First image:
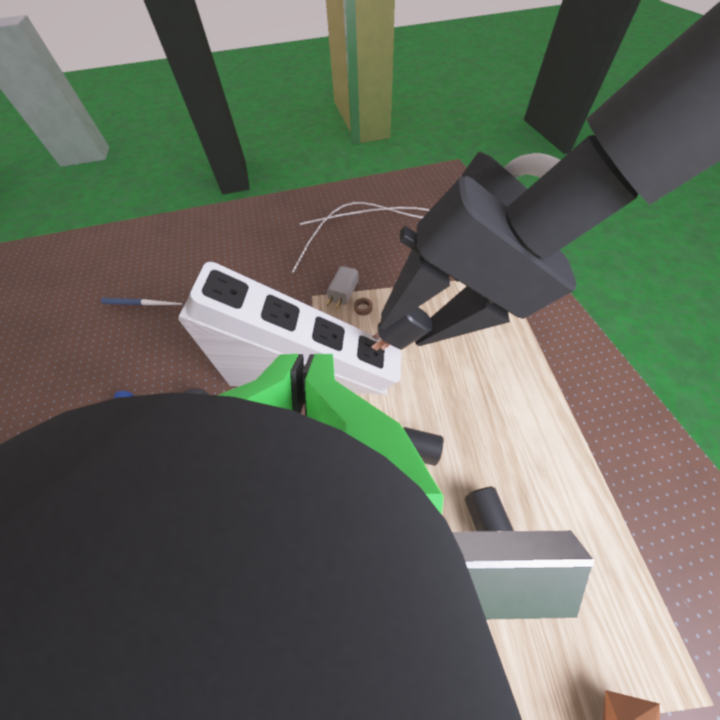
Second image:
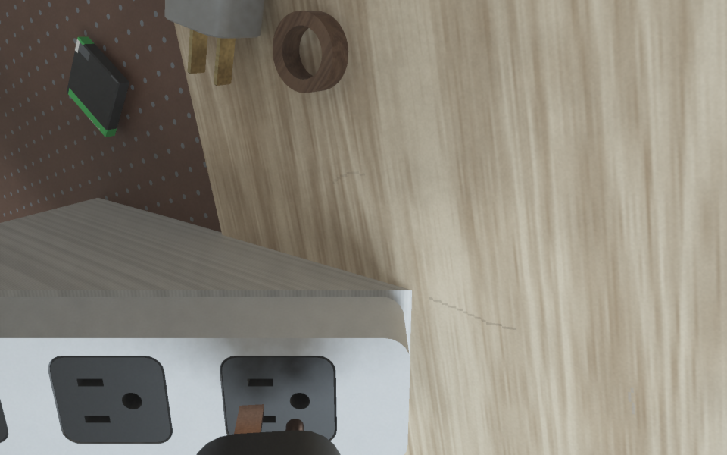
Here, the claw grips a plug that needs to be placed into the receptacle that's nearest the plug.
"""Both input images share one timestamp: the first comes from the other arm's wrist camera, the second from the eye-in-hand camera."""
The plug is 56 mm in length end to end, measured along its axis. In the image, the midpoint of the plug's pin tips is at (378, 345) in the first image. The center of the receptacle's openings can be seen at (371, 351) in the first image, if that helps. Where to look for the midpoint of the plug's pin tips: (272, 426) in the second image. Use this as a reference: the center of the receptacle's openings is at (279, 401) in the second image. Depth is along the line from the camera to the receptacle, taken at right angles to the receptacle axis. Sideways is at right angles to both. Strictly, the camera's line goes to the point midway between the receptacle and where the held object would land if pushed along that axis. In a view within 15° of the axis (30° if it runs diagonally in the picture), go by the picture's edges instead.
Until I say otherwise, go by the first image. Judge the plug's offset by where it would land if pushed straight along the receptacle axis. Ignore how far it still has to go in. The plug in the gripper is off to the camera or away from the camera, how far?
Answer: Away from the camera, 0.9 mm.
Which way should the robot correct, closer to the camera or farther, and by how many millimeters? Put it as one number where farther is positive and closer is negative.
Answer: -0.9 mm
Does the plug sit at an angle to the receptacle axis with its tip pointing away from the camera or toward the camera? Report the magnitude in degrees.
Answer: 7.1° toward
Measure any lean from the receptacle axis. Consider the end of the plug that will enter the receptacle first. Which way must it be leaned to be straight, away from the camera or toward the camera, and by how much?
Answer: Away from the camera, 7.1°
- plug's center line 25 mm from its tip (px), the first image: (395, 332)
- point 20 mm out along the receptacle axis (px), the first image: (382, 343)
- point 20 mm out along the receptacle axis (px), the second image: (268, 450)
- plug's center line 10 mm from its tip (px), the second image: (270, 450)
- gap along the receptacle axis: 1.23 cm
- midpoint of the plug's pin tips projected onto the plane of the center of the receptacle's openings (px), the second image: (279, 397)
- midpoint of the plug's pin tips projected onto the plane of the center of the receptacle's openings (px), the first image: (371, 351)
